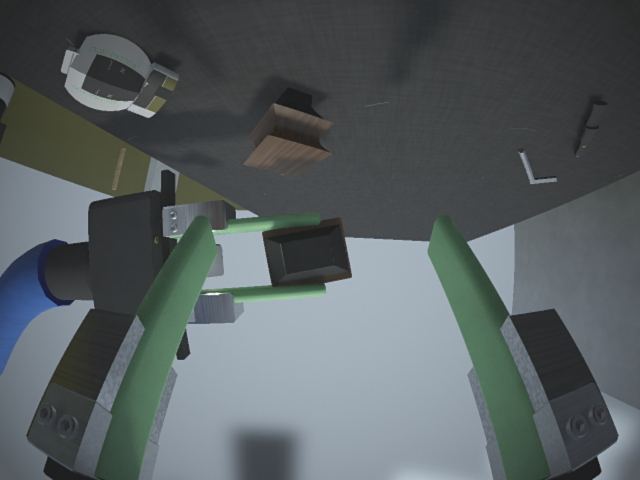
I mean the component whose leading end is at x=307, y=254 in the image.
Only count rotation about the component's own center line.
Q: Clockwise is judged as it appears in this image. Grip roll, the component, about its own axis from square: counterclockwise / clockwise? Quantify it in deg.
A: counterclockwise, 6°
